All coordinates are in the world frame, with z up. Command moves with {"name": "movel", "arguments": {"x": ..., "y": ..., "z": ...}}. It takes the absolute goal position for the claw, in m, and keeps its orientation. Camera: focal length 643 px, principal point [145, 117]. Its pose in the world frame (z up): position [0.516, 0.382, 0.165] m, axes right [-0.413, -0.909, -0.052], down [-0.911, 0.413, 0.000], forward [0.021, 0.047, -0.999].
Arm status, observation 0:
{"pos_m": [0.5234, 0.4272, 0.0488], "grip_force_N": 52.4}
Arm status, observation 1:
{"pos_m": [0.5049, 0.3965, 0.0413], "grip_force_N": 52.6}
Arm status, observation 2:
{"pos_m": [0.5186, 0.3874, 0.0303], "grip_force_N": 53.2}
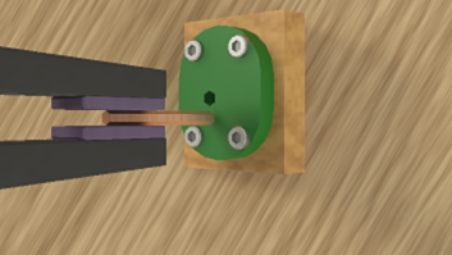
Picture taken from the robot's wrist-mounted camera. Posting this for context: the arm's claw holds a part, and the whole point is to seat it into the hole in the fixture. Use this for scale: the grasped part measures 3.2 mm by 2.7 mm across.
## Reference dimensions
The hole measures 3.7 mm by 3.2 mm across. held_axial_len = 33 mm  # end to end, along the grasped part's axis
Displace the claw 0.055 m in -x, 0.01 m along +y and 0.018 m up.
{"name": "movel", "arguments": {"x": 0.4636, "y": 0.3974, "z": 0.0483}}
